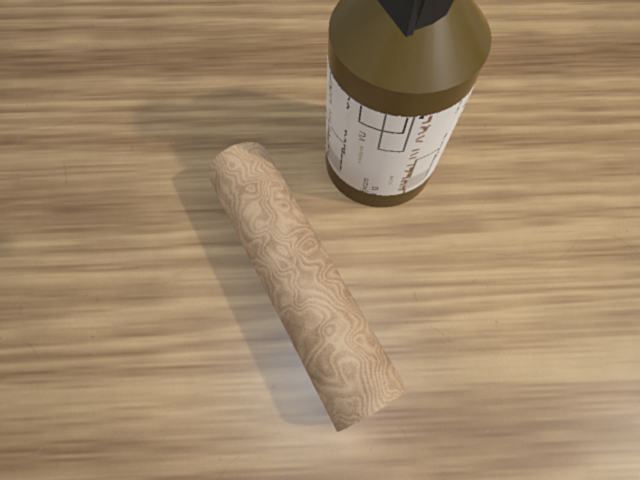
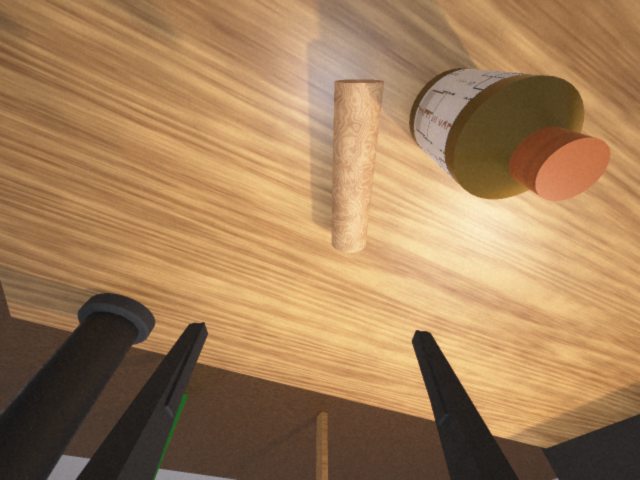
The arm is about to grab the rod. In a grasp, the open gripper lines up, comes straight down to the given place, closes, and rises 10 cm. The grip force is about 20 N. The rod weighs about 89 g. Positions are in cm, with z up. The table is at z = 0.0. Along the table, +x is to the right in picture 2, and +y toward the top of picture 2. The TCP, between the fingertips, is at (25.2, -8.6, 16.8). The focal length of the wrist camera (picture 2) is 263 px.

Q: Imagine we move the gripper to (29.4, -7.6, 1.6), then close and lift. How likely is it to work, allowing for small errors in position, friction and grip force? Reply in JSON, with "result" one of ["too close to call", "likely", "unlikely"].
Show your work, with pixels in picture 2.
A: Open fingertips: (310, 178) and (414, 183)
Their height above the table: 1.6 cm
Way in: clear.
The fingers overlap it by 2.0 cm from their tips.
Width at the pads: 3.5 cm
Once gripped, the pads press on it head-on.
Weight: about 89 g
Center of mass: (352, 176), 0.5 cm horizontally from the middle of where it's gripped
The pads can hold that.
Answer: {"result": "likely"}

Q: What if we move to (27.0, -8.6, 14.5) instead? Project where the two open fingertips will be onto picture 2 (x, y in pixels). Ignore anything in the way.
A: (256, 290) and (434, 297)

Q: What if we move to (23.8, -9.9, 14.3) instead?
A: (203, 303) and (371, 310)
